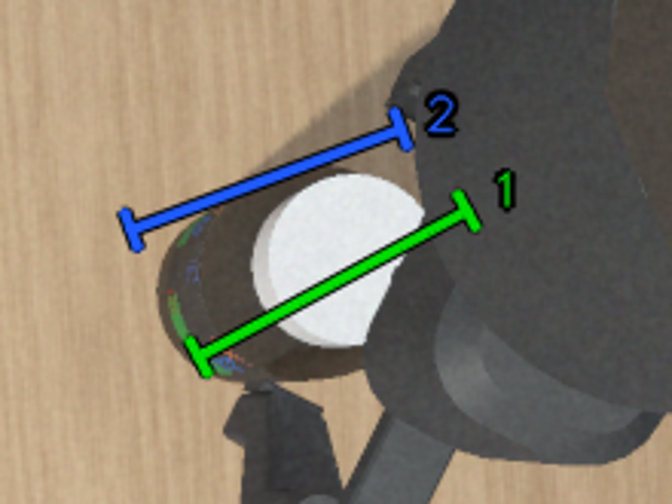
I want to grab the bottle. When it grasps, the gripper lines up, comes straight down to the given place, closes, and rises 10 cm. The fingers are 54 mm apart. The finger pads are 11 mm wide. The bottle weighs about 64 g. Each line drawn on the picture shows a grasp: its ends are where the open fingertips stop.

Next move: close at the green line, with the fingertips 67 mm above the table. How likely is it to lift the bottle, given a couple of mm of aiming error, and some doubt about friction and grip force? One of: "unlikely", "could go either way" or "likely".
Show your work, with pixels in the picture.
Open fingertips: [198, 357] and [466, 210]
Way in: clear.
The fingers overlap it by 22 mm from their tips.
Width at the pads: 32 mm
Once gripped, the pads press on it about 25° from head-on.
Weight: about 64 g
Center of mass: [288, 280], 3 mm horizontally from the middle of where it's gripped
The pads can hold that.
Answer: likely
